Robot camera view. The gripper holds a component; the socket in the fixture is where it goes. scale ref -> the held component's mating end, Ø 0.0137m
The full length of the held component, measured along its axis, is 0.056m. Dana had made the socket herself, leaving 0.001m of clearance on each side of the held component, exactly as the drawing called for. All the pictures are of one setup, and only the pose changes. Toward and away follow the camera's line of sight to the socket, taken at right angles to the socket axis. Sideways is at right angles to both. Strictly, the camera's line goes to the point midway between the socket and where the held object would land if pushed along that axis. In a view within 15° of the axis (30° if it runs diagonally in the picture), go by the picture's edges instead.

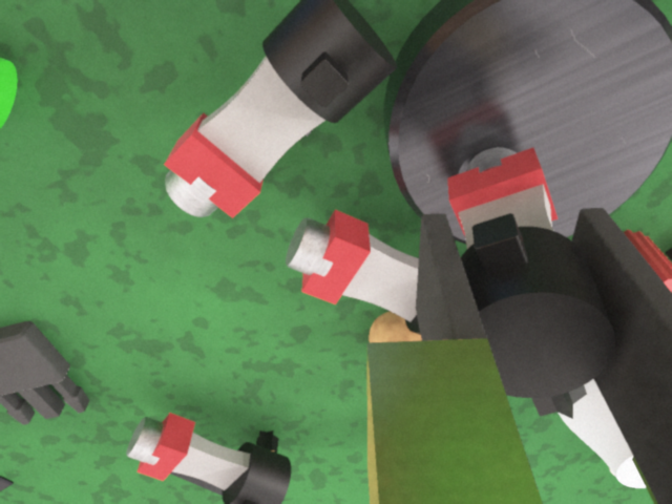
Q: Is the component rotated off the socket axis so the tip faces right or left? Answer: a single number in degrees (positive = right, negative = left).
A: 7

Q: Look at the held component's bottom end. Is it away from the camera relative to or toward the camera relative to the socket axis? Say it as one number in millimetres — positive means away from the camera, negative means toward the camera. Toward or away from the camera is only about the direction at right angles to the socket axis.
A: -1.9

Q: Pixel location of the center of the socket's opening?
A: (489, 176)

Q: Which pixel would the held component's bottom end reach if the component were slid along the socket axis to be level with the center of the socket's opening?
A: (492, 167)

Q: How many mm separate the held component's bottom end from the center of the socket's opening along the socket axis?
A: 2.9 mm

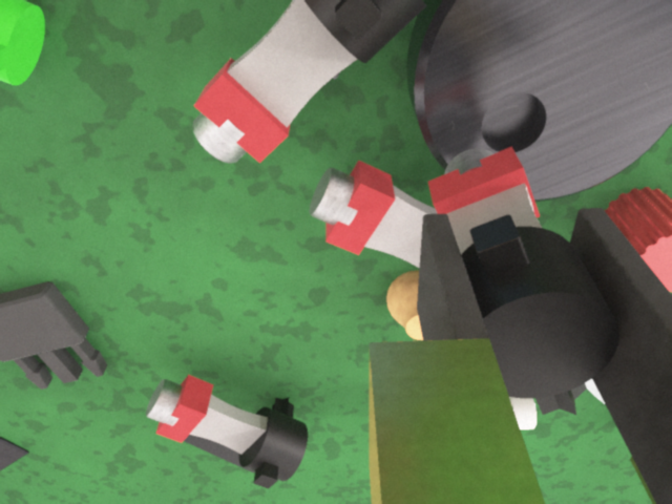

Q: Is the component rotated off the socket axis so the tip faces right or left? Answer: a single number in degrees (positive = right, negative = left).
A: 2

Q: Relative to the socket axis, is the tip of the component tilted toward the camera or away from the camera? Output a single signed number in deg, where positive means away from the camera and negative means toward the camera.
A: 1

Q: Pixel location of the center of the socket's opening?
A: (513, 123)

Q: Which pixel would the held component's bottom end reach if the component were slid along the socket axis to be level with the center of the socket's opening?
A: (463, 154)

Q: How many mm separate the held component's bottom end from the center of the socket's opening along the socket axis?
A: 10.9 mm

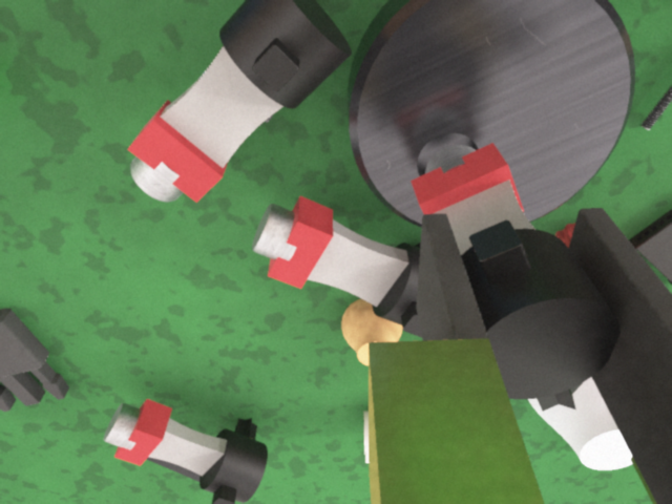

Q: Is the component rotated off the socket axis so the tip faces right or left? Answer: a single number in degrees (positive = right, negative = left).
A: -2

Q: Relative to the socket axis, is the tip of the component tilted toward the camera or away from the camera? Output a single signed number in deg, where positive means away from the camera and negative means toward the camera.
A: -3

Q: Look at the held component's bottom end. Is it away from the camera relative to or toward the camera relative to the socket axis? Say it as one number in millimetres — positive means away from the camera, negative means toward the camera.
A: -1.9

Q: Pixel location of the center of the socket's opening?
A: (448, 162)

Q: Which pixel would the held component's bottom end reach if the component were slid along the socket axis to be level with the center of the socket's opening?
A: (447, 155)

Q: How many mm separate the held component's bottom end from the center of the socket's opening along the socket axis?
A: 7.7 mm

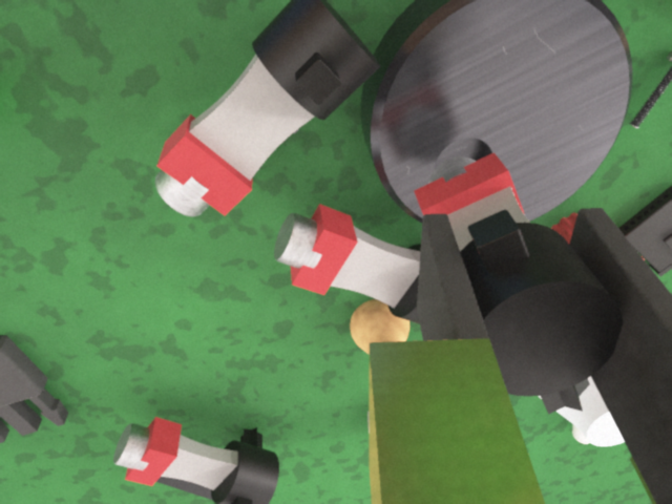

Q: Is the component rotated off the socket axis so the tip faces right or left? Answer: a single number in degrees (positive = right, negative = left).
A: 1

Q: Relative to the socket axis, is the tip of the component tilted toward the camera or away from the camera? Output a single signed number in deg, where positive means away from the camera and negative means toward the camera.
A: 6

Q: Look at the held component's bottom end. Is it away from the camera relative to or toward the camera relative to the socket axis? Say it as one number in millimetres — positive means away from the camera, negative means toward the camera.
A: -5.2

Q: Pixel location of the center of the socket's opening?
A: (464, 165)

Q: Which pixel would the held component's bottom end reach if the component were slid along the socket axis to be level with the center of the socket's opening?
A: (442, 160)

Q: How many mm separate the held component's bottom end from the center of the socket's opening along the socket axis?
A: 12.1 mm

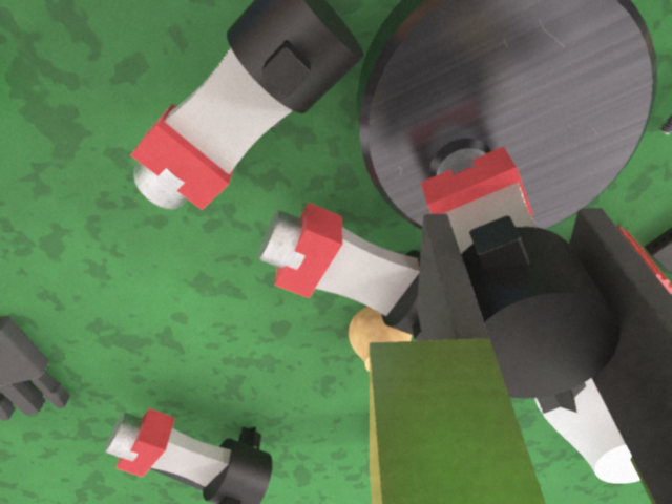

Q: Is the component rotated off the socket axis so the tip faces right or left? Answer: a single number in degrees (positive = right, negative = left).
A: 0

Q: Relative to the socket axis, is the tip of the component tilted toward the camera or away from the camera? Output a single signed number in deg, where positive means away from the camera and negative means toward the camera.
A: 0

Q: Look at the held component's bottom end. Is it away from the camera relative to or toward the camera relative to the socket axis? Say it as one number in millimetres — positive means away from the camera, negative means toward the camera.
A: 0.0

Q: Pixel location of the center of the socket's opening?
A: (462, 168)

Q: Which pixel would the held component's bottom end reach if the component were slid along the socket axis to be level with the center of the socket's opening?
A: (462, 168)

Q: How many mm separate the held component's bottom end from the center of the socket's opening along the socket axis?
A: 2.9 mm

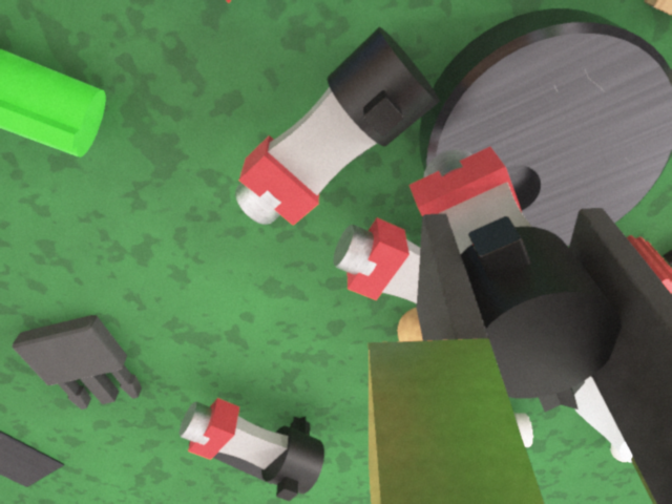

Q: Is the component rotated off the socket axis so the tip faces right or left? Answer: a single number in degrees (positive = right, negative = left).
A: -3

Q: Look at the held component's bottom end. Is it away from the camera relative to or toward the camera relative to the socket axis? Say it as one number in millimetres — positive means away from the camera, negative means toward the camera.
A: -24.1

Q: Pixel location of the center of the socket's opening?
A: (512, 190)

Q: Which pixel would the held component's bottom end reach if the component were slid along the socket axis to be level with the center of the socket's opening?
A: (438, 142)

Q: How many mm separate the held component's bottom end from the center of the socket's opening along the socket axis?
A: 18.5 mm

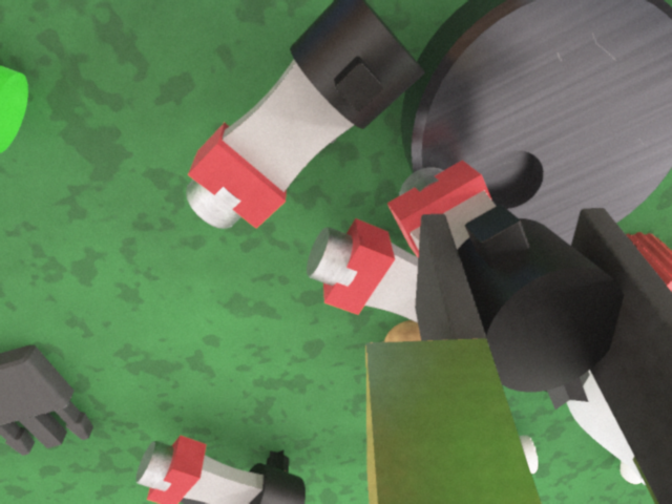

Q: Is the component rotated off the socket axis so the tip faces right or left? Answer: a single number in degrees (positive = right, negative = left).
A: -10

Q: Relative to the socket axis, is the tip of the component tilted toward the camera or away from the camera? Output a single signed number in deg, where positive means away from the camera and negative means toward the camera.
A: 0

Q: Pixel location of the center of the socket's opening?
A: (511, 180)

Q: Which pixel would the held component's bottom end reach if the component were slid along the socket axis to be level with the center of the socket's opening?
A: (424, 190)

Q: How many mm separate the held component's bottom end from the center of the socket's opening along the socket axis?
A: 2.0 mm

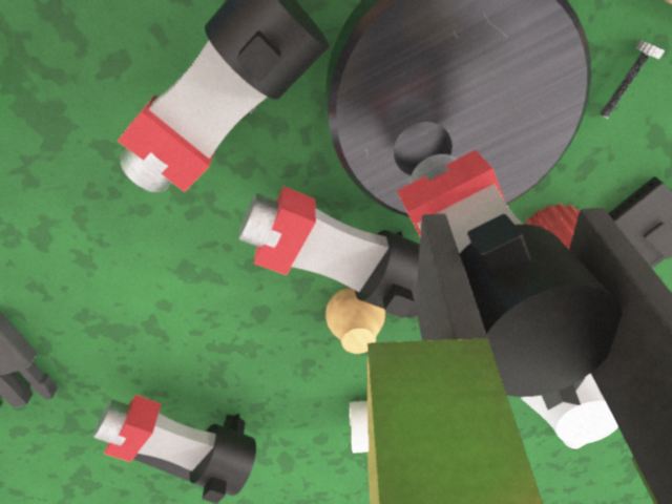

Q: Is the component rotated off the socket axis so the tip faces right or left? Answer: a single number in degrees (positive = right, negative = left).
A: -5

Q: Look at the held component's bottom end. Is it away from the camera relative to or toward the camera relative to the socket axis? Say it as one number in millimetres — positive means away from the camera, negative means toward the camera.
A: 0.0

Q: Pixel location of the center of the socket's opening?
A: (422, 150)

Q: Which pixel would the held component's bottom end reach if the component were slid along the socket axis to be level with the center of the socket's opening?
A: (422, 150)

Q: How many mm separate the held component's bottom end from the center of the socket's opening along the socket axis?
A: 17.4 mm
